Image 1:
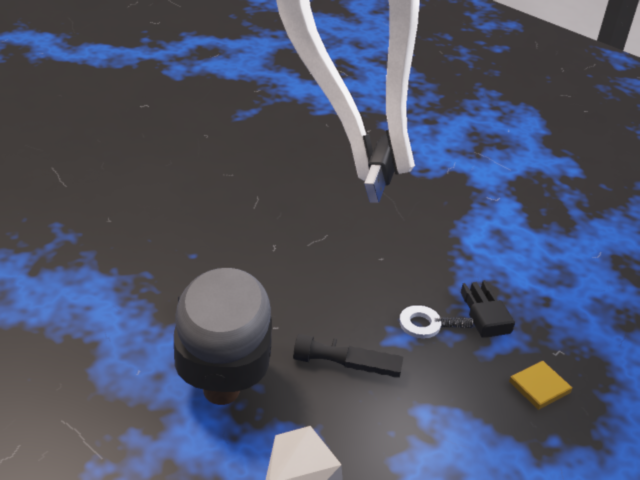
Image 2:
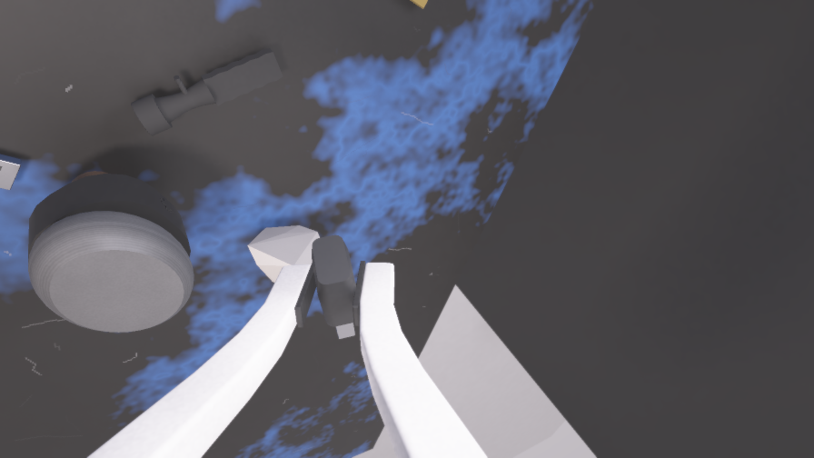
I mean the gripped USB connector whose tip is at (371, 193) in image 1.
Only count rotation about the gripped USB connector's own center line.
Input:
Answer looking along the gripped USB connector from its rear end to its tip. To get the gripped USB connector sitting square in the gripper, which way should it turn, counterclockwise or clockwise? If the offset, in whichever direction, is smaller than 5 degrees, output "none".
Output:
Clockwise
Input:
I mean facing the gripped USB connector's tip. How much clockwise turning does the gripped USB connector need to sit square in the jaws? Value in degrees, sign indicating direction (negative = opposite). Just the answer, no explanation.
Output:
-13.2
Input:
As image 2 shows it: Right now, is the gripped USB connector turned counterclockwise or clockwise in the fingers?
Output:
Counterclockwise
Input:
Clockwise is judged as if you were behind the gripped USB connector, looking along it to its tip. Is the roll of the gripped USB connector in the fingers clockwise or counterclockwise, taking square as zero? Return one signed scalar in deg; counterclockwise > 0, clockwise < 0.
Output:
13.2
